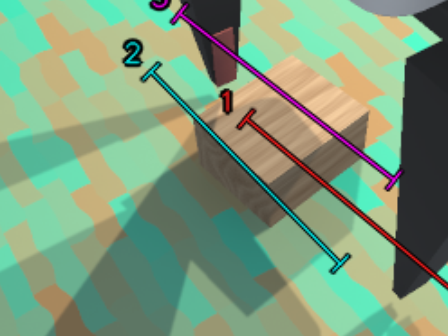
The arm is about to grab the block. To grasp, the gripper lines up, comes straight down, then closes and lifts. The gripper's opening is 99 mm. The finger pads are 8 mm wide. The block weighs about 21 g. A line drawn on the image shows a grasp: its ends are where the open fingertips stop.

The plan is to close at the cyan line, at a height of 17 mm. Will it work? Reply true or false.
true
